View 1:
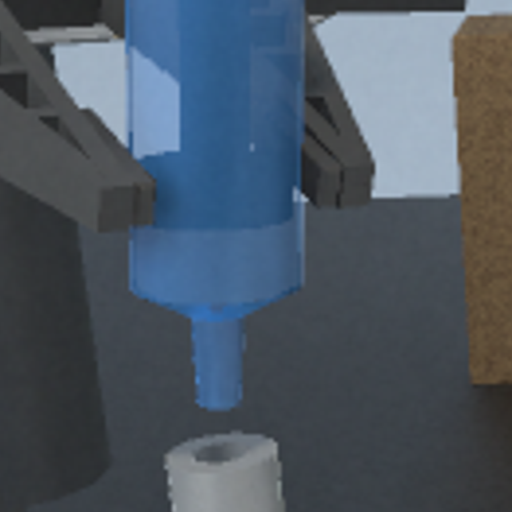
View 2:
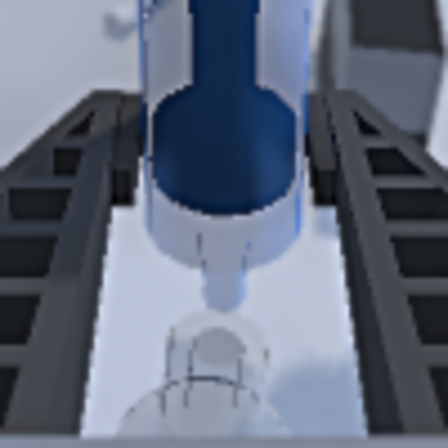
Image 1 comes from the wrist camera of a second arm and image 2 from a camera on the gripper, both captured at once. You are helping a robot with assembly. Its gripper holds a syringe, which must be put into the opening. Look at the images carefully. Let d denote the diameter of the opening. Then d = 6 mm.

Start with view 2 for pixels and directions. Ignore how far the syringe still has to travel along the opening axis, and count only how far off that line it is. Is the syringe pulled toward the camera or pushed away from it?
pushed
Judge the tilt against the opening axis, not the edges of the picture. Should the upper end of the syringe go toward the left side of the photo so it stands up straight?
No
